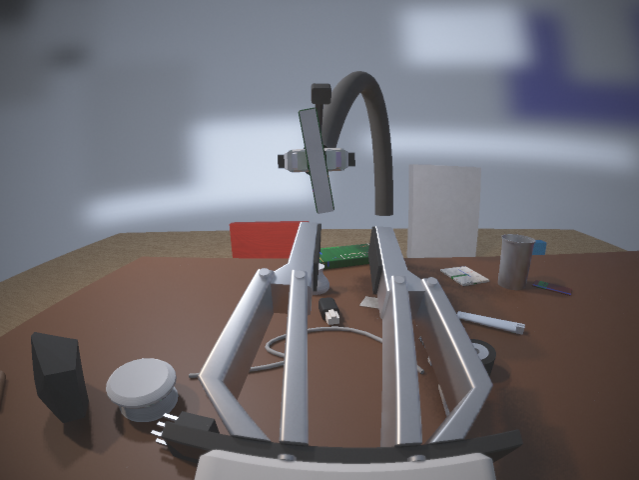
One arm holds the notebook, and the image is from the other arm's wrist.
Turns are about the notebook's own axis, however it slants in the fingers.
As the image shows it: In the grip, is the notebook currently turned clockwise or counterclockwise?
Counterclockwise
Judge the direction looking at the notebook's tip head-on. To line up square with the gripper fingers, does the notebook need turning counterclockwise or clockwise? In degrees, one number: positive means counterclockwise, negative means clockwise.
-8.5
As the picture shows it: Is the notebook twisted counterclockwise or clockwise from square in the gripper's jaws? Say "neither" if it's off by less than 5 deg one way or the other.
Counterclockwise
